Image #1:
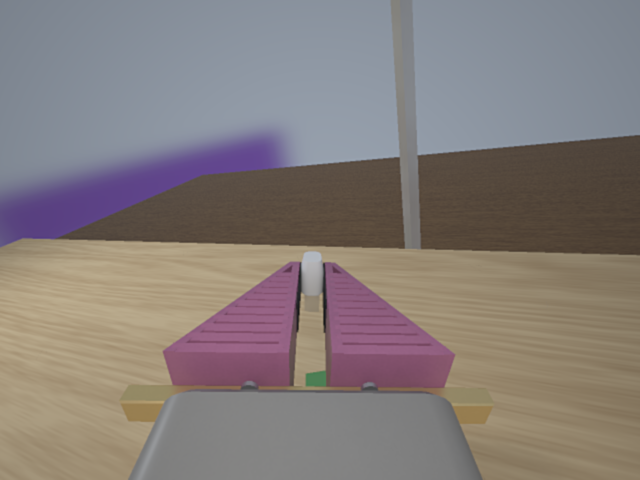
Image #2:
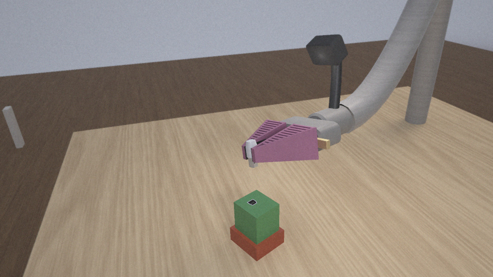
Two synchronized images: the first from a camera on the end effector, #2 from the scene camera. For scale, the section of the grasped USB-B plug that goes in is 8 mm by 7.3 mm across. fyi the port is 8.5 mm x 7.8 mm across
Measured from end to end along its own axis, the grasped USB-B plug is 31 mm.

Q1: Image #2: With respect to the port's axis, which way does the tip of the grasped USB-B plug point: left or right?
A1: right
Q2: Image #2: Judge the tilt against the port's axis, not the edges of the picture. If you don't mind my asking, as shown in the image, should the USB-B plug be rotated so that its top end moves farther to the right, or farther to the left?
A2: Its top end should move 6° farther to the right.
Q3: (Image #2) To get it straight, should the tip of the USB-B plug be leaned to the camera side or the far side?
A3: Lean it 10° to the far side.
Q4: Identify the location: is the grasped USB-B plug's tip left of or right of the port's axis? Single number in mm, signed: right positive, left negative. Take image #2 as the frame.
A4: 2.8
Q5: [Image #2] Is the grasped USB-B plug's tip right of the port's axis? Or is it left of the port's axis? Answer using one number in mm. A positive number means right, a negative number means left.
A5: 2.8
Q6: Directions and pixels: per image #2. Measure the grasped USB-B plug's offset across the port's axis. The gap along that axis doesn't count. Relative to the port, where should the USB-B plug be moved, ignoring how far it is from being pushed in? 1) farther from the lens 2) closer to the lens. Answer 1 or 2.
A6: 1
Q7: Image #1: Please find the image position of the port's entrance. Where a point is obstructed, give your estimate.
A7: (348, 389)
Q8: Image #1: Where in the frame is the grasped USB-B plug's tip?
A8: (311, 307)
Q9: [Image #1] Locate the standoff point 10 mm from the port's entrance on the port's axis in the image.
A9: (345, 378)
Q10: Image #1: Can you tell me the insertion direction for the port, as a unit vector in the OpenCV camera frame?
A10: [0.17, 0.88, 0.43]
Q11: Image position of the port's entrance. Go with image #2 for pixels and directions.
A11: (252, 202)
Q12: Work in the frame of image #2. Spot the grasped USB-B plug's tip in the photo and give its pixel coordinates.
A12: (254, 166)
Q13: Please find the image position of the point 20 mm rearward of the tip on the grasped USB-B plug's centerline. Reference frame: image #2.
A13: (251, 149)
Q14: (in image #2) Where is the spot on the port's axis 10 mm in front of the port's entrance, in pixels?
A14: (252, 195)
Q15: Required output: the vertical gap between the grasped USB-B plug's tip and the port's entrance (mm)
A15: 59.1
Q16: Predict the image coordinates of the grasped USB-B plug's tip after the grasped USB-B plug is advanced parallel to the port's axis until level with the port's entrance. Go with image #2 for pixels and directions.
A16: (254, 208)
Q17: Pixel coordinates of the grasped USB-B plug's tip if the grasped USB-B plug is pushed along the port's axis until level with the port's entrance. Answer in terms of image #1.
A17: (329, 384)
